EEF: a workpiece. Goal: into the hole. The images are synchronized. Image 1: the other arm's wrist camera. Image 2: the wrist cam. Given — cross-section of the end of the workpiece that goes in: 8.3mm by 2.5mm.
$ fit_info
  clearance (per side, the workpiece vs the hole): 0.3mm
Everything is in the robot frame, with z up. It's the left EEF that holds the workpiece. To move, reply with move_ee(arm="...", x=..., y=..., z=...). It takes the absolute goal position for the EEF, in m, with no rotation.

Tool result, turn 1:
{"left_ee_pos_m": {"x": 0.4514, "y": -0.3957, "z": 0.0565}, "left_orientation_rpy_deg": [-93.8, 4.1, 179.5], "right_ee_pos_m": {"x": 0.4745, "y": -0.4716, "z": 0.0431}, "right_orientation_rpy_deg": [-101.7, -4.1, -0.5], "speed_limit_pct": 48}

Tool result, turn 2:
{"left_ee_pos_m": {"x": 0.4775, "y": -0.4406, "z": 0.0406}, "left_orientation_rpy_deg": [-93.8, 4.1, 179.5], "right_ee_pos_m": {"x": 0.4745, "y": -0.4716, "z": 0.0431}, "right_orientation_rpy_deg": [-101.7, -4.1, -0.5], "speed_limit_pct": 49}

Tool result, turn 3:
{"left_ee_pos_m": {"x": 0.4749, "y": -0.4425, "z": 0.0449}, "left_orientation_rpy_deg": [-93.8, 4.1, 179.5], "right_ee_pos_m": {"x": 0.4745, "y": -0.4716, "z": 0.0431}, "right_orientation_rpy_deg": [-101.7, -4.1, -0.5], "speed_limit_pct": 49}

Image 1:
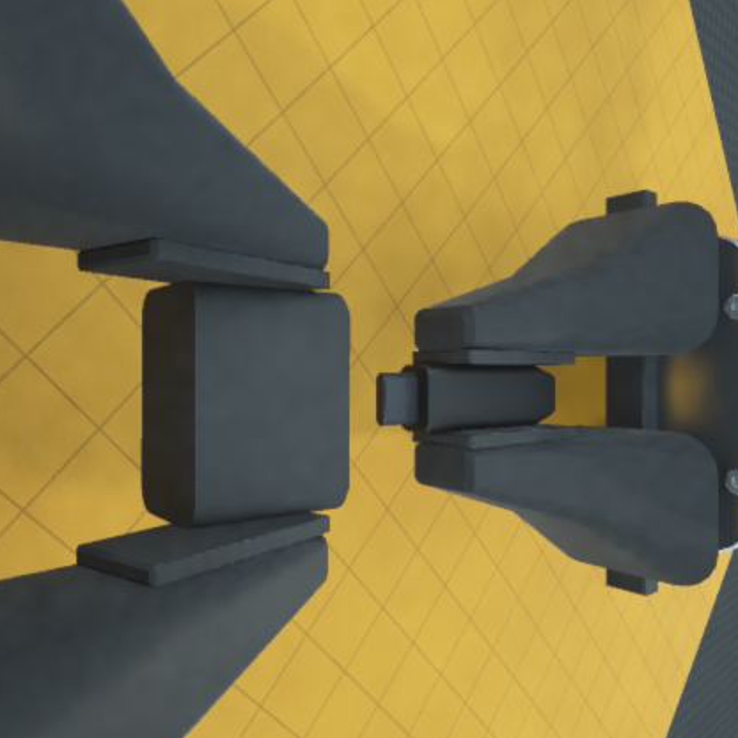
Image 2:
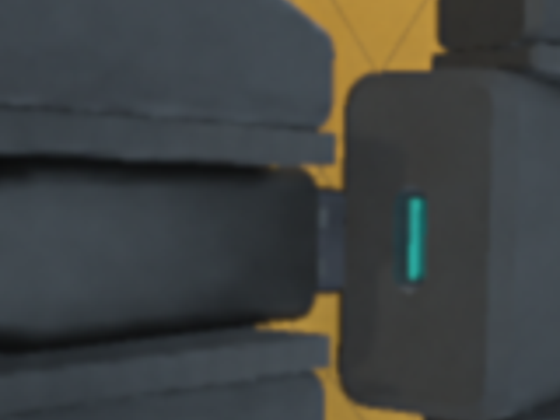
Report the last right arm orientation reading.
[-101.7, -4.1, -0.5]
